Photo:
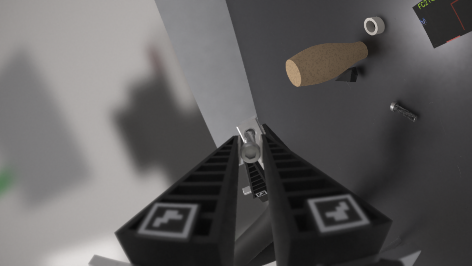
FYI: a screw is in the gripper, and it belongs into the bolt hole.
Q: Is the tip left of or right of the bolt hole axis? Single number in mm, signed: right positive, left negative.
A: -0.4
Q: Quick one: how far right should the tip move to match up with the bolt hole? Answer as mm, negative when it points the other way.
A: 0.4
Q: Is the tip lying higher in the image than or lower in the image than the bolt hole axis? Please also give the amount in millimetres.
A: Higher, 1.6 mm
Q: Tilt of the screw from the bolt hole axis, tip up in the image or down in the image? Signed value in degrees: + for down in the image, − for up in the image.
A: -7
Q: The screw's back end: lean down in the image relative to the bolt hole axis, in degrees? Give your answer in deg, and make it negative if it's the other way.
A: 7
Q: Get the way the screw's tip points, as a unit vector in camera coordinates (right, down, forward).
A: [0.03, -0.30, 0.95]
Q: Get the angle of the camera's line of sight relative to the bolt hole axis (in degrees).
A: 10°
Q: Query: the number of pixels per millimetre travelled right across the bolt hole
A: 1.0
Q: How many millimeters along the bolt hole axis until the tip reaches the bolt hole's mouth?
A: Can't tell exactly from nearly end-on: probably 9 to 32 mm. A look from the side would help.
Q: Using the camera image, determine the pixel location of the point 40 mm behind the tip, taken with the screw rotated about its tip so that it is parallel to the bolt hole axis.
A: (248, 145)
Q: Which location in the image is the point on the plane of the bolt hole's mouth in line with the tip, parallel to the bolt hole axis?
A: (250, 132)
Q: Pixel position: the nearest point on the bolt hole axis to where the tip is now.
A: (250, 137)
